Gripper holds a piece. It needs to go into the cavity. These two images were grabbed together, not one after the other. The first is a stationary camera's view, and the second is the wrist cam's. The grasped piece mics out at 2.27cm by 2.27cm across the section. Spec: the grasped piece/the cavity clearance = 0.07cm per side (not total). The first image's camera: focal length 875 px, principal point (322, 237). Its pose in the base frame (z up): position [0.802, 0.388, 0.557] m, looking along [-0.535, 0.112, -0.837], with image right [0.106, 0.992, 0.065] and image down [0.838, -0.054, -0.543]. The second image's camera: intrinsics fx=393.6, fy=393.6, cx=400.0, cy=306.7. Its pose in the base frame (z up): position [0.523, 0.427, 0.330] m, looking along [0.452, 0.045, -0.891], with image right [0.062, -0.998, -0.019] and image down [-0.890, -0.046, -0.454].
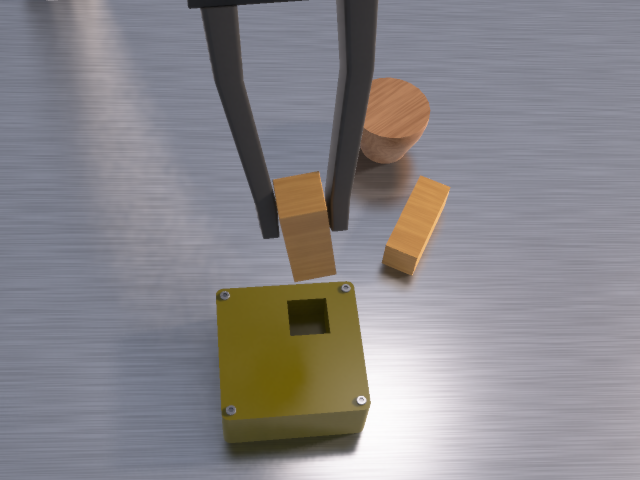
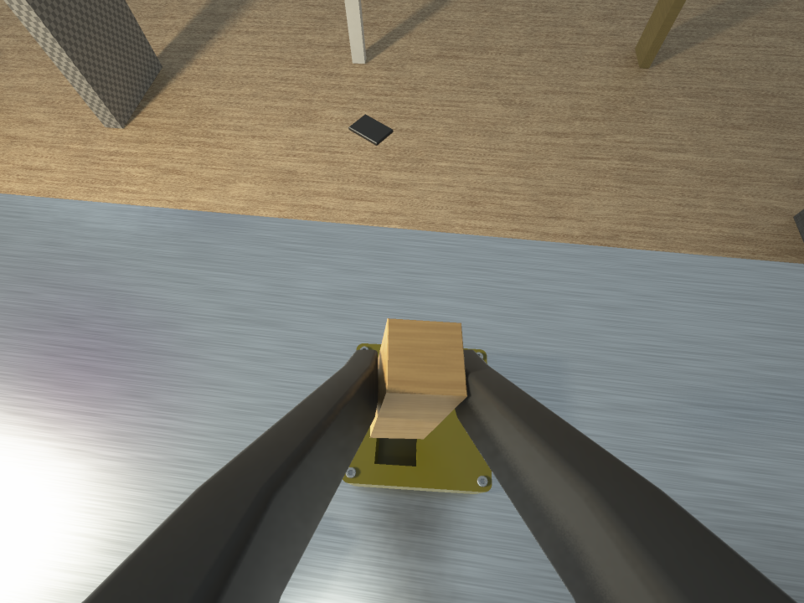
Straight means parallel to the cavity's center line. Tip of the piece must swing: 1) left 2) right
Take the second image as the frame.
2
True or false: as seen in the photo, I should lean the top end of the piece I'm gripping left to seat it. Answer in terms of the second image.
True
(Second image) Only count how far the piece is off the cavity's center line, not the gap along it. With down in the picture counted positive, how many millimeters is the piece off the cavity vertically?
-3.2 mm
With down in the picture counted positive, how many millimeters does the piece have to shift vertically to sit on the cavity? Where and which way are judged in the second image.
3.2 mm
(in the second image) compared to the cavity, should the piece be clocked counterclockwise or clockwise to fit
clockwise
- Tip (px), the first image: (312, 260)
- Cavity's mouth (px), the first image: (308, 316)
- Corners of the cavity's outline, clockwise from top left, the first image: (286, 300), (326, 298), (330, 333), (290, 336)
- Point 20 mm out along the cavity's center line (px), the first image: (310, 300)
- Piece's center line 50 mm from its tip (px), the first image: (302, 211)
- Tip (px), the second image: (397, 411)
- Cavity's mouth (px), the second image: (396, 443)
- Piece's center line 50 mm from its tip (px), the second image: (416, 373)
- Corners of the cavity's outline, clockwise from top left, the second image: (378, 421), (417, 423), (416, 466), (374, 463)
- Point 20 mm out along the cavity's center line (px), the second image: (395, 437)
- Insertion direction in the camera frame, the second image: [0.02, 0.45, 0.89]
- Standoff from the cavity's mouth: 71.6 mm
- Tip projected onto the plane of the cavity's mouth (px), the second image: (400, 437)
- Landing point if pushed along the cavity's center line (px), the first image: (305, 321)
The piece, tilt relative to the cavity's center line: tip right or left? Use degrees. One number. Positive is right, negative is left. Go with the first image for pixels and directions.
8
